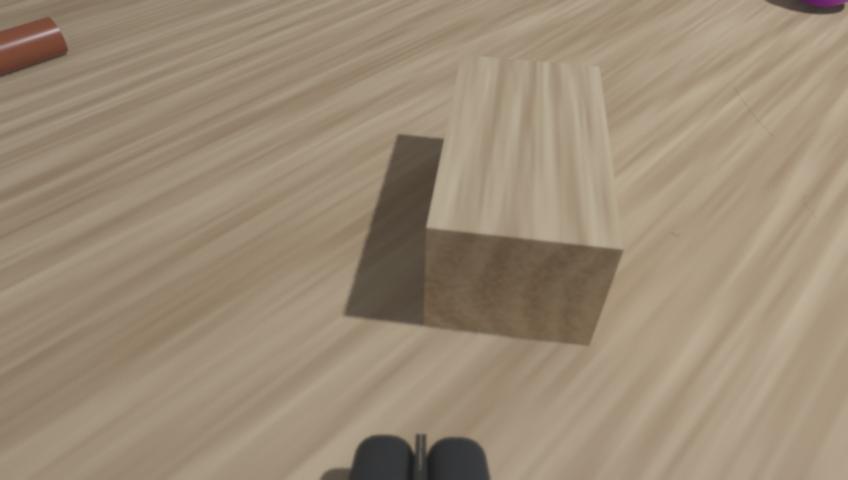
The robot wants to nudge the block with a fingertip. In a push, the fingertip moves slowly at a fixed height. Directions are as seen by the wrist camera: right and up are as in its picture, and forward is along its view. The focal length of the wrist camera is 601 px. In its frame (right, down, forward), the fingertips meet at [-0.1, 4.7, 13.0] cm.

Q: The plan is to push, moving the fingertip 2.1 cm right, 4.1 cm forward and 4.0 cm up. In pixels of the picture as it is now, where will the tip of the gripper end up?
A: [494, 265]

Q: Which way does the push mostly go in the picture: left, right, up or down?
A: up

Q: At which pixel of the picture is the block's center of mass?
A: [518, 185]

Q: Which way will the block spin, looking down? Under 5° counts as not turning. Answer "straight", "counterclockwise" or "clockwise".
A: straight

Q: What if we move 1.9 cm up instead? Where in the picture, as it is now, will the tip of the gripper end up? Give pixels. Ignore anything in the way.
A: [420, 370]

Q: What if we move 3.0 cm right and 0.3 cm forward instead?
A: [557, 452]
